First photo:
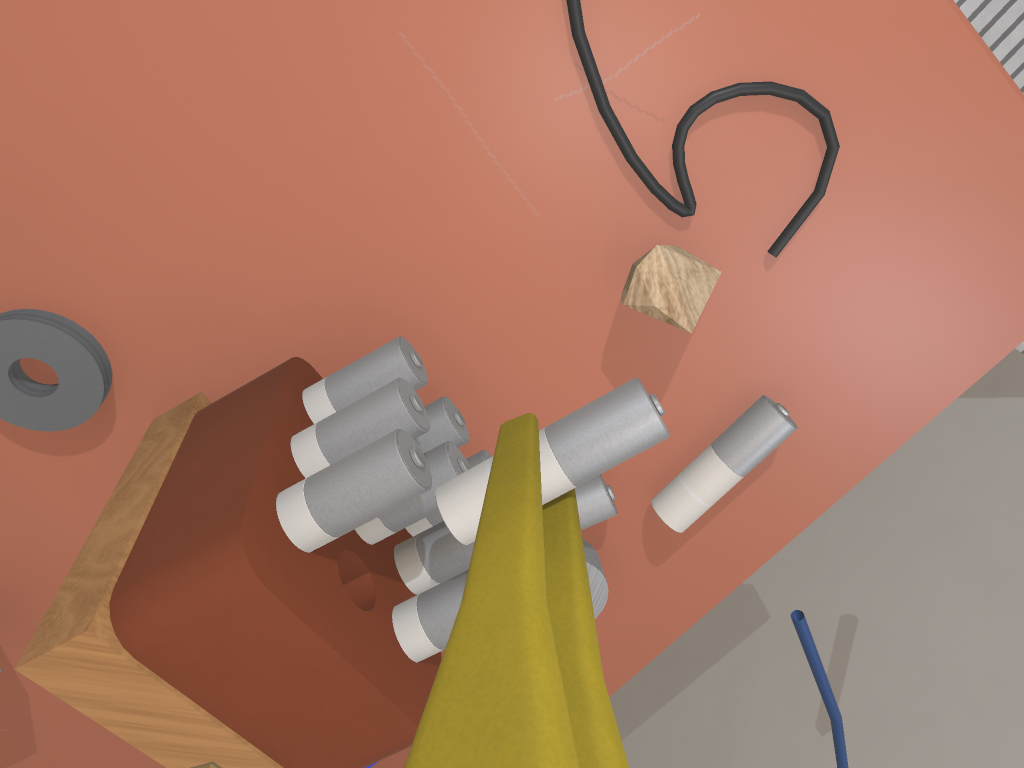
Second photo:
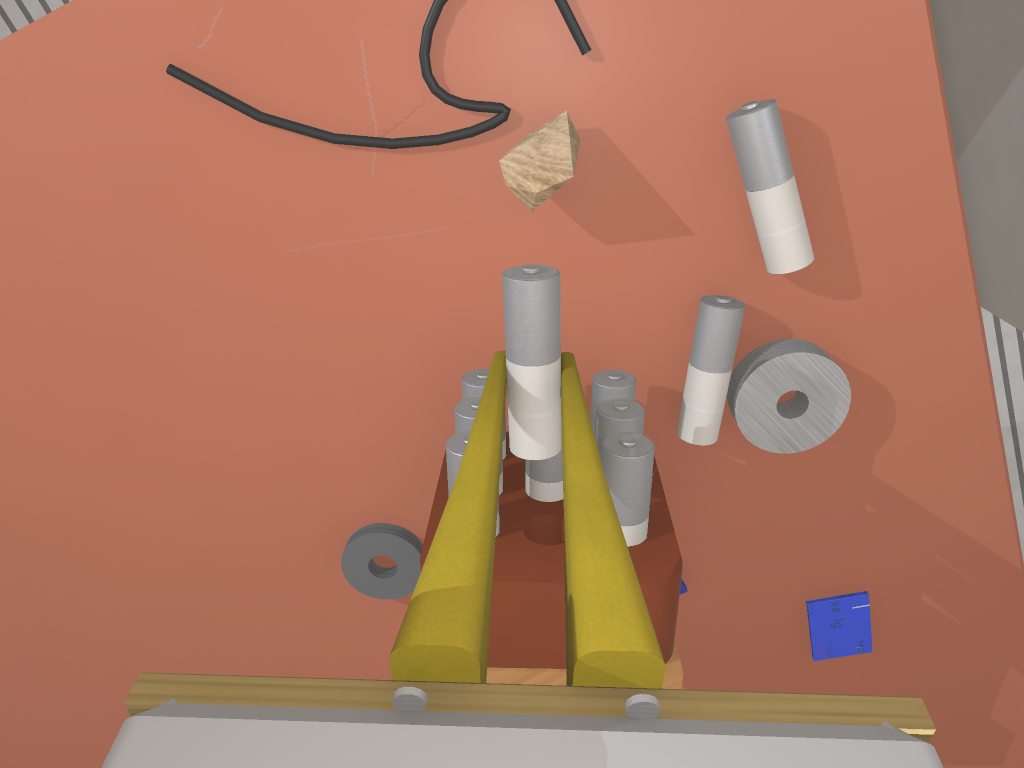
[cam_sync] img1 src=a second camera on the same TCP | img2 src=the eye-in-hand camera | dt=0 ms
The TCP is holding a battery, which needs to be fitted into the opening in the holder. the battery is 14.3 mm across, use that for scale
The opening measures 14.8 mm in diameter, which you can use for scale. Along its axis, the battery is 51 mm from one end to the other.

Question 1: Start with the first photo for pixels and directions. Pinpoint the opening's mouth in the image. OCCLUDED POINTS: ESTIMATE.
[357, 580]
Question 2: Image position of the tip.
[451, 516]
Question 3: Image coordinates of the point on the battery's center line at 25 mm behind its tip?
[550, 462]
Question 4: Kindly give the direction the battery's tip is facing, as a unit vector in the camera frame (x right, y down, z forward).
[-0.86, 0.49, 0.16]
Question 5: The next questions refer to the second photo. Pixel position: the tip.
[535, 447]
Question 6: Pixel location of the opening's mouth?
[548, 529]
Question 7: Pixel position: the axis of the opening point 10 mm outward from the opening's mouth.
[548, 500]
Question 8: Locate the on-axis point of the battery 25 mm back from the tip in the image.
[533, 364]
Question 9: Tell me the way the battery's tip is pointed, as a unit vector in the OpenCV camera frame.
[0.03, 0.90, 0.43]
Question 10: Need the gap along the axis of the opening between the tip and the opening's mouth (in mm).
27.3
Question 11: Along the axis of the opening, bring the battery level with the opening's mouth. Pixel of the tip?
[535, 529]
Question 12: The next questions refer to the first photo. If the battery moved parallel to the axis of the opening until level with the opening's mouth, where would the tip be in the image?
[347, 569]
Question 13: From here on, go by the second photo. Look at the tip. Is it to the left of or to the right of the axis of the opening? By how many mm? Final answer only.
3.9 mm left
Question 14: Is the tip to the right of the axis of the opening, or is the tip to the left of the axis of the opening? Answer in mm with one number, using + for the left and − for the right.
+3.9
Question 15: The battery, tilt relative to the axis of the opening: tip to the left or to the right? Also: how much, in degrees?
2° right
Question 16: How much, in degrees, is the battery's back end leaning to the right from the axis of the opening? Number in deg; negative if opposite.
-2
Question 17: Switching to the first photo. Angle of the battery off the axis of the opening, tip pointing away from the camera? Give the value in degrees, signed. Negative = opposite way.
+1
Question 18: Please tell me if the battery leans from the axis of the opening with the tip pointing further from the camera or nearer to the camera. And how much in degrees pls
1° further
